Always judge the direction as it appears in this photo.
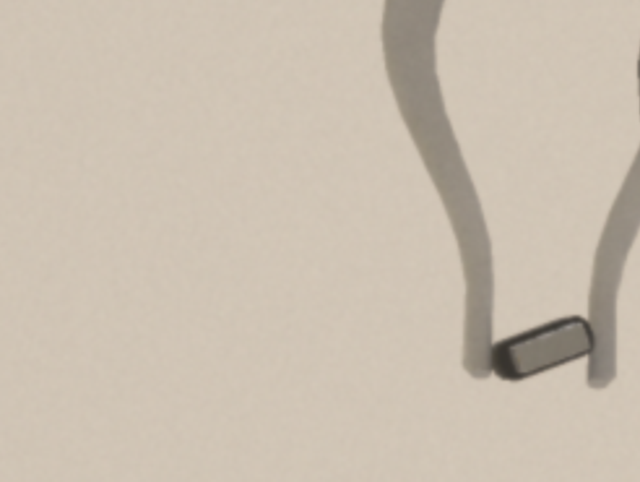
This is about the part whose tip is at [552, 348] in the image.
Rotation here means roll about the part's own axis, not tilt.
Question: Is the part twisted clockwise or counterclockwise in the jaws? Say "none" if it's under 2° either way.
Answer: Counterclockwise
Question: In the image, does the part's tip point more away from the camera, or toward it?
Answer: Toward
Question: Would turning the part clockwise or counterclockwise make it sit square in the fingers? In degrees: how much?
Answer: 25° clockwise
